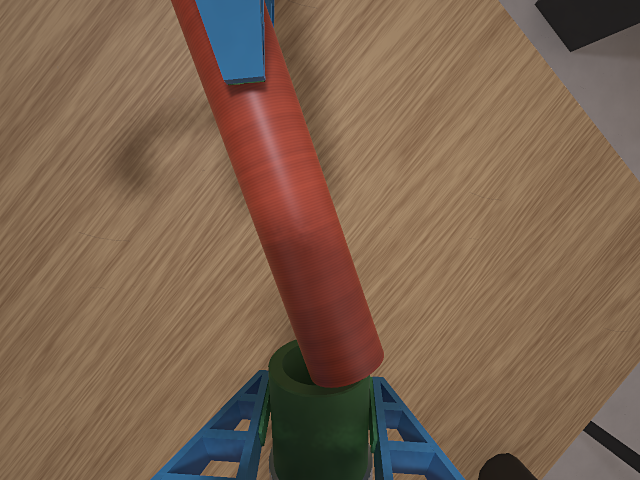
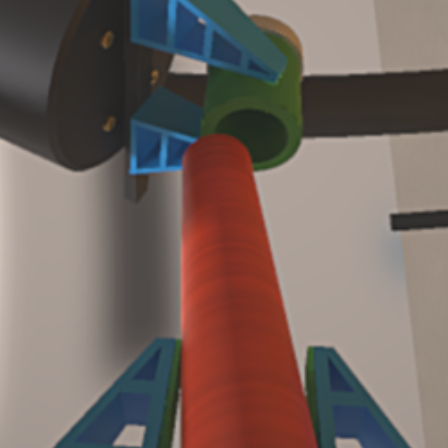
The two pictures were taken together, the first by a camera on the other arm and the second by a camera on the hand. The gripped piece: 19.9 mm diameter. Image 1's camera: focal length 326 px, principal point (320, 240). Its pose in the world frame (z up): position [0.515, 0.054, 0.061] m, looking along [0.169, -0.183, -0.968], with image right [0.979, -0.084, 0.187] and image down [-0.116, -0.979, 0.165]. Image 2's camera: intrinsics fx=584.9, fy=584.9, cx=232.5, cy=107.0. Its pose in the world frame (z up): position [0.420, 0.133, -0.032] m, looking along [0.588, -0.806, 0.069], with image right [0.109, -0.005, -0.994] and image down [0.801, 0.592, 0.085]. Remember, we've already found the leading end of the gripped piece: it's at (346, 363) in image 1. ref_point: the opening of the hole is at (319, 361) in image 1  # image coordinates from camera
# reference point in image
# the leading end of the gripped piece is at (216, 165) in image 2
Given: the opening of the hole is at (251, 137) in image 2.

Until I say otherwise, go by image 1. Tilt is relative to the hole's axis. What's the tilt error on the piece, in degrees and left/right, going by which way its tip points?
19° right
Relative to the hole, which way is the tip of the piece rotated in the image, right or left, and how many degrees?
Right, 19 degrees
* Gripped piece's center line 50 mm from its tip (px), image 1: (281, 177)
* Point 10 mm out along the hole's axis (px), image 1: (318, 329)
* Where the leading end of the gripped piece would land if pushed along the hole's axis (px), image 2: (217, 152)
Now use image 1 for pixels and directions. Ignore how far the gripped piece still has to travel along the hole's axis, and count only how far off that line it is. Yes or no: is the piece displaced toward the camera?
Yes
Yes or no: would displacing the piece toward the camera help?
No
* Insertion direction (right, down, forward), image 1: [0.01, 0.97, 0.23]
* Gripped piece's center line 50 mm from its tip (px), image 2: (228, 277)
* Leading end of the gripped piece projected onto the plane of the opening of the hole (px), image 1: (346, 381)
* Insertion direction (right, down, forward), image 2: [0.06, -0.64, 0.76]
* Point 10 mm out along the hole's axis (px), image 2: (249, 162)
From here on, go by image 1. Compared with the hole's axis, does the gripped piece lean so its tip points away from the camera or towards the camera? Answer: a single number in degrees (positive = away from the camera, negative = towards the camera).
-6
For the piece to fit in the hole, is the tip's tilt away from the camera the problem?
No
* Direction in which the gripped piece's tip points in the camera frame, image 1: [0.33, 0.94, 0.11]
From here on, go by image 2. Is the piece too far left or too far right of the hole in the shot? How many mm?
Left, 9.2 mm
